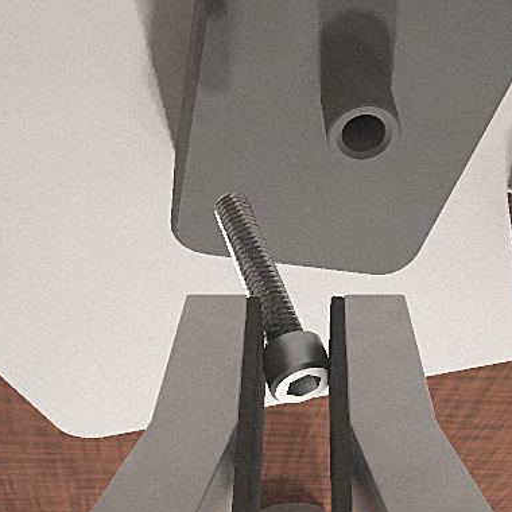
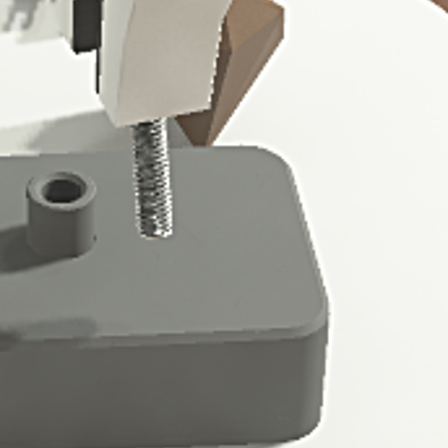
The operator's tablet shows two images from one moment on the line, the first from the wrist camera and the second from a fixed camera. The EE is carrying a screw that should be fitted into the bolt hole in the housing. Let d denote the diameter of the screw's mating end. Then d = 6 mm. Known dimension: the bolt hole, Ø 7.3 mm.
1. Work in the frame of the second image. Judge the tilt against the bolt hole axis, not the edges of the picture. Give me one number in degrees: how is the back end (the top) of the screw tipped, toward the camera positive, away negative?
-14°
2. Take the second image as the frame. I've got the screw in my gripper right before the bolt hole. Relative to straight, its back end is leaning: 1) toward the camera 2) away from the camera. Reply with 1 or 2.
2
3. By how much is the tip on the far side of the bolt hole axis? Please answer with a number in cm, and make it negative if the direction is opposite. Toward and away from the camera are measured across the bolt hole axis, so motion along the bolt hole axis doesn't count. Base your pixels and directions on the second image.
-1.80
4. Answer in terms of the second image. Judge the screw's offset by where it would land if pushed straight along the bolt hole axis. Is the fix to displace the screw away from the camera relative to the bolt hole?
Yes
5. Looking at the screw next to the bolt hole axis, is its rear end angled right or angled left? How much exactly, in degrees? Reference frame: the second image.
4° left
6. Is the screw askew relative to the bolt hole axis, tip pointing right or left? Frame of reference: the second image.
Right
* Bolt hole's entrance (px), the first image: [364, 136]
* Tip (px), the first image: [231, 205]
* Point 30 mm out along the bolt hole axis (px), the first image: [392, 273]
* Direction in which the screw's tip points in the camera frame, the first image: [-0.33, -0.76, 0.57]
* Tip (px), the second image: [155, 231]
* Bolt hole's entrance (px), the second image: [61, 187]
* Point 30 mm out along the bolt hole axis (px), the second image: [60, 45]
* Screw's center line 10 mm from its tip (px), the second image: [151, 176]
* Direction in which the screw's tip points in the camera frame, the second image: [0.09, 0.95, 0.31]
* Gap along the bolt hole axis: 0.48 cm
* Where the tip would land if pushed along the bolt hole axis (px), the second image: [154, 254]
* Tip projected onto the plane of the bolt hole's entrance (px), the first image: [230, 186]
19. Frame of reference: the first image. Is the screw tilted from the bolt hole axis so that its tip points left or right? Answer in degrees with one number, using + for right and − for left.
-15
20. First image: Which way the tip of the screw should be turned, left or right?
It should be turned to the right.
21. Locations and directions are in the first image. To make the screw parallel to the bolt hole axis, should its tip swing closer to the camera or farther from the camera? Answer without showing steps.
Farther
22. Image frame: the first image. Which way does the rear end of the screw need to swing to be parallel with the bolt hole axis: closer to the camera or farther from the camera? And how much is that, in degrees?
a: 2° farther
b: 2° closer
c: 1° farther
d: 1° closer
b
